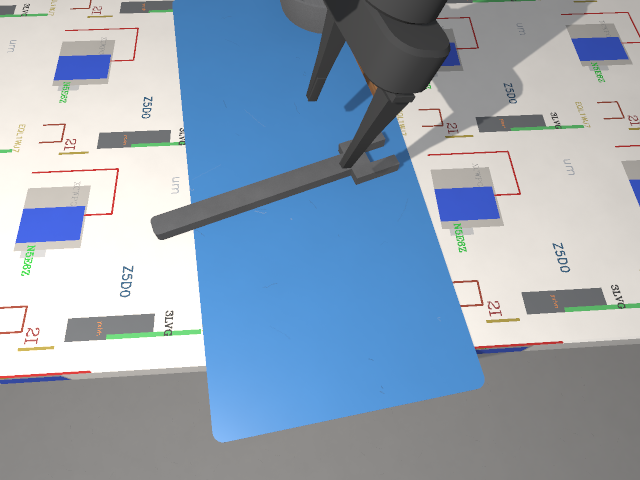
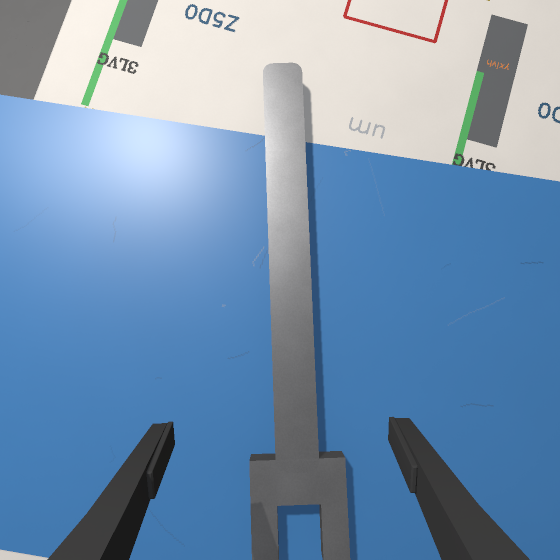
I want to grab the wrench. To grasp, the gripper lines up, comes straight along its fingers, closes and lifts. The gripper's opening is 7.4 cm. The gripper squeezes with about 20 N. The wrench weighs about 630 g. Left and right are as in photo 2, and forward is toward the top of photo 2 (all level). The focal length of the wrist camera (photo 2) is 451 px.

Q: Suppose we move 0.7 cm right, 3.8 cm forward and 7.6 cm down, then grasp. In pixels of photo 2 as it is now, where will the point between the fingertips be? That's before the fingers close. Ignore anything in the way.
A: [294, 323]

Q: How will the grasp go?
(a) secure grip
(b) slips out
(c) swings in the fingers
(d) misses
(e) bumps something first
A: a
